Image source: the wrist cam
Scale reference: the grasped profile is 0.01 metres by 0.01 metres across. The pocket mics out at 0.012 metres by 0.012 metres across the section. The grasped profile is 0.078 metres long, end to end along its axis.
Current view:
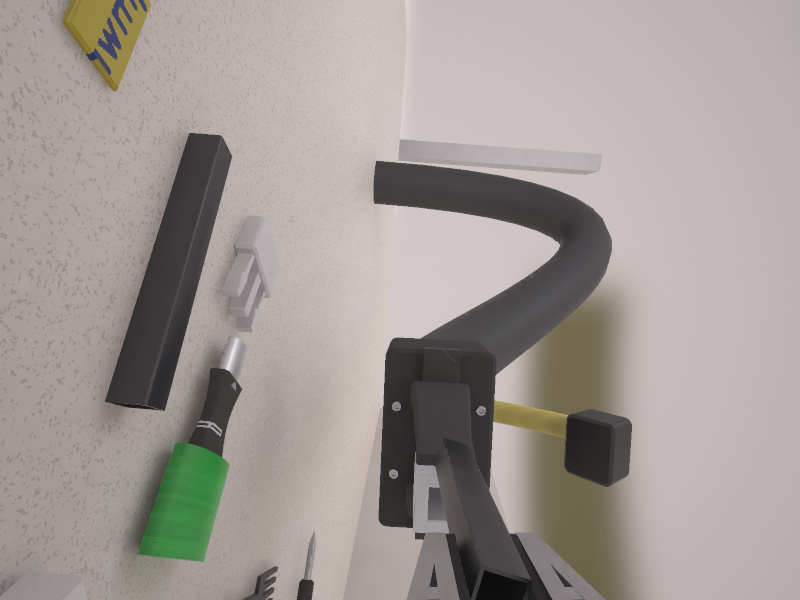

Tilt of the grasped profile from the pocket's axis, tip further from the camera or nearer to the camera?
Further
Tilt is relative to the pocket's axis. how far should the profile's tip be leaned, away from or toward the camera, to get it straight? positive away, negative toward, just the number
-2°
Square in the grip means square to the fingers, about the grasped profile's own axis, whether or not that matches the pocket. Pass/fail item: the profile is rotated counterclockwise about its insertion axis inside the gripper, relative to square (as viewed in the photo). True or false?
False
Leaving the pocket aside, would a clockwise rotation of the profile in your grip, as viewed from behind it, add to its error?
Yes
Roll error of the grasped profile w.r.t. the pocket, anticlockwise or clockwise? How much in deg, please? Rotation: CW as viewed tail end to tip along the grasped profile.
15° clockwise
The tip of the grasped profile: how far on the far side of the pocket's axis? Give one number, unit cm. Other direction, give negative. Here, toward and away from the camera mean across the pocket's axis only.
-1.78
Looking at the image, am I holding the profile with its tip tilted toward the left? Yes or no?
Yes
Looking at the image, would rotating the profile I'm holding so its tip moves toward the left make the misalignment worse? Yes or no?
Yes
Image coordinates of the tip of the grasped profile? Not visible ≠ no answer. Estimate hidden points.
(451, 454)
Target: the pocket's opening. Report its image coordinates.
(444, 505)
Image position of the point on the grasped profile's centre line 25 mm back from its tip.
(460, 482)
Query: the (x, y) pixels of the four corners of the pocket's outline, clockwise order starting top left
(428, 487), (462, 489), (460, 522), (427, 520)
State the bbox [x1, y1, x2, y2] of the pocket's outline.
[427, 487, 462, 522]
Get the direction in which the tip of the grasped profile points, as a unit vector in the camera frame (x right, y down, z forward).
[0.00, 0.00, 1.00]
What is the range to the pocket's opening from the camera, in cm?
18.0 cm
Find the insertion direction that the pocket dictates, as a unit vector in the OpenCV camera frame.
[0.03, -0.04, 1.00]
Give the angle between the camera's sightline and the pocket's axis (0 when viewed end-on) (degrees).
27
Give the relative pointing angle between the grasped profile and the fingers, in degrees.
0
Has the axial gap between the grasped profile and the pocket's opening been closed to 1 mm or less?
Yes
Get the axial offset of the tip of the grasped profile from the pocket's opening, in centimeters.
0.05
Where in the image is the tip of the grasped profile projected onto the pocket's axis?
(444, 505)
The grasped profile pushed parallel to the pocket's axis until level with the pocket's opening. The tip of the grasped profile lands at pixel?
(451, 454)
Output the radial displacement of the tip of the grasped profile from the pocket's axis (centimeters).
1.86
